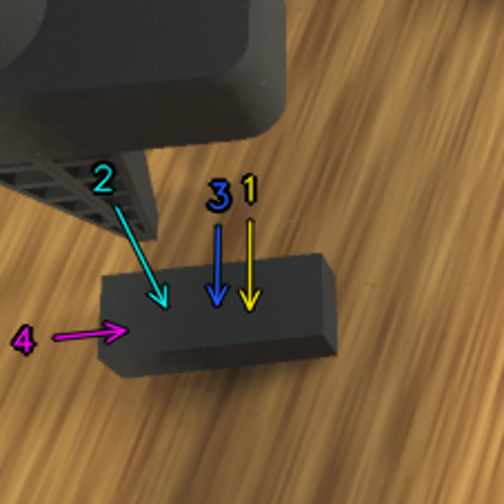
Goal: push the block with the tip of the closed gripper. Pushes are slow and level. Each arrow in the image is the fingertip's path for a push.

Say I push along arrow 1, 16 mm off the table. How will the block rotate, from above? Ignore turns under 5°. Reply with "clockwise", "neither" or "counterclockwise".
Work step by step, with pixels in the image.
The push goes from [250, 221] to [249, 308].
In the image, it goes mostly down.
The center of mass is at [221, 316]. Projected to the push's height, it's at [217, 311].
The push's line passes right of the center of mass.
Pushing down, right of the center of mass, turns it clockwise.
Answer: clockwise
